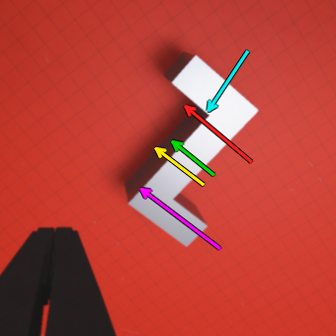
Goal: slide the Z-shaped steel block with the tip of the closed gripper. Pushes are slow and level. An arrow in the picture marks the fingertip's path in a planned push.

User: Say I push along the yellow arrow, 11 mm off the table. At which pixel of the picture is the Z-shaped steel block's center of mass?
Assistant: [185, 150]

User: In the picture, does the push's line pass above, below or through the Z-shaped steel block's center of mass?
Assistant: Below it

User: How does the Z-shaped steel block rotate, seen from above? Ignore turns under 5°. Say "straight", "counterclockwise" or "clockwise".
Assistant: clockwise
